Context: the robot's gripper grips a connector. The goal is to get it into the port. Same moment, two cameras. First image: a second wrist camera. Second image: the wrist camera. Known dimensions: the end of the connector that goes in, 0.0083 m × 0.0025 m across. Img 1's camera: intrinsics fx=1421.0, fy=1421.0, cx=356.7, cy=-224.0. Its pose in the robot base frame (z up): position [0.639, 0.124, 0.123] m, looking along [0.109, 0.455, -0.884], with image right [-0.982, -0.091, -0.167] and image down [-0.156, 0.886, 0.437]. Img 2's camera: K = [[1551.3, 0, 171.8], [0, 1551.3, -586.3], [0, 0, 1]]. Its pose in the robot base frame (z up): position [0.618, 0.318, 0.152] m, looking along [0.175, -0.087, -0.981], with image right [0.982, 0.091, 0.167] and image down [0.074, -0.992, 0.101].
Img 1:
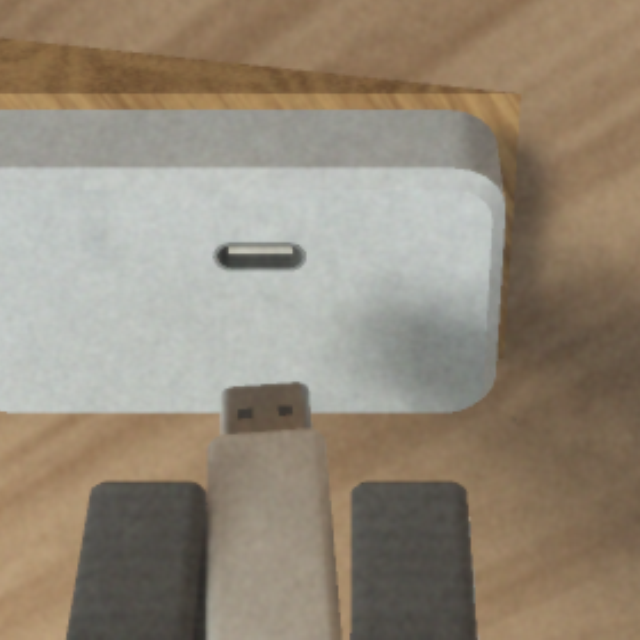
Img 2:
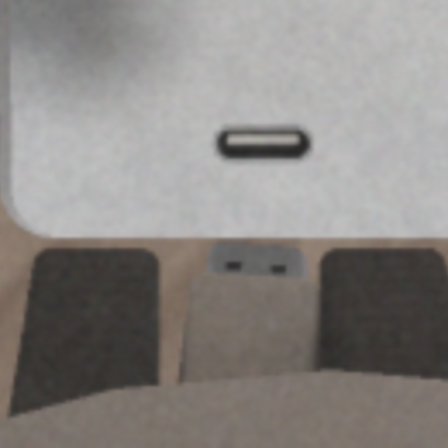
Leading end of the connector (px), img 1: (264, 391)
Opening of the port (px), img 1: (259, 256)
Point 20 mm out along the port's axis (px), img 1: (246, 419)
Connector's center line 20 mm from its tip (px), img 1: (272, 594)
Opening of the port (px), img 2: (263, 143)
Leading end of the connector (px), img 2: (257, 256)
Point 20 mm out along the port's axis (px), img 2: (277, 281)
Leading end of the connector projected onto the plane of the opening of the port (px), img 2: (247, 142)
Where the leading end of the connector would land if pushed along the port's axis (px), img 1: (274, 257)

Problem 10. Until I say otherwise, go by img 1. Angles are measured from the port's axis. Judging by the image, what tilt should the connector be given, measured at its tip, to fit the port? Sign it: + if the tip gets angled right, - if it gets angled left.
5°

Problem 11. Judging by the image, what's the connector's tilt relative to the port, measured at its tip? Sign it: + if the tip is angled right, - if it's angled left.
-5°

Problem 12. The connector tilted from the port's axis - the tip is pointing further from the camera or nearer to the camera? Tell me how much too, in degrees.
Further, 1°

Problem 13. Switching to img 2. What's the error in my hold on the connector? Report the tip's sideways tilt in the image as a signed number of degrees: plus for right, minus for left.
5°

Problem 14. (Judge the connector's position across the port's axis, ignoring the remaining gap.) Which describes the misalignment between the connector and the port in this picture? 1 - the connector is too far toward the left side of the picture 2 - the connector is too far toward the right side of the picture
1

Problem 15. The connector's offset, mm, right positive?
-1.5 mm
